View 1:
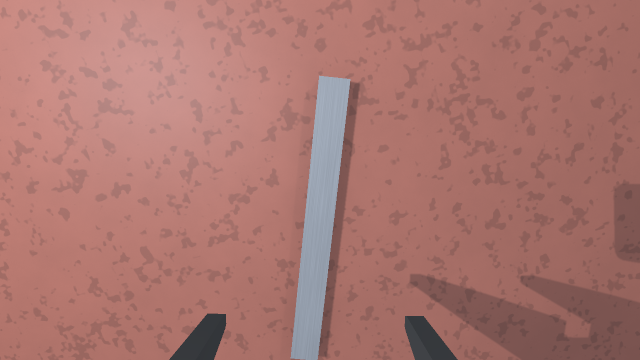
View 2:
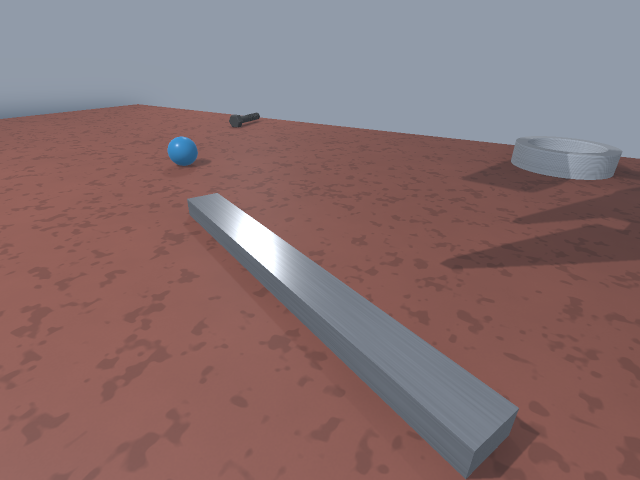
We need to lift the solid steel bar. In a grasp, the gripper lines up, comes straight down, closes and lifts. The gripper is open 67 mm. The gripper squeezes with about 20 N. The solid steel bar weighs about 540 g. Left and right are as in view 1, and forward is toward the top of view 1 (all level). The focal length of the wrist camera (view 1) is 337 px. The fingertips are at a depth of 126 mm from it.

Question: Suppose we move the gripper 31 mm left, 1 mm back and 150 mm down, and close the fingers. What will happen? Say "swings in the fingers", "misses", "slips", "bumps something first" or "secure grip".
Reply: bumps something first

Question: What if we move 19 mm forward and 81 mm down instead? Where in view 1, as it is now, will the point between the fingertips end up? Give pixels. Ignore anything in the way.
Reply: [316, 212]

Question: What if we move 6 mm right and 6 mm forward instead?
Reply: [332, 305]
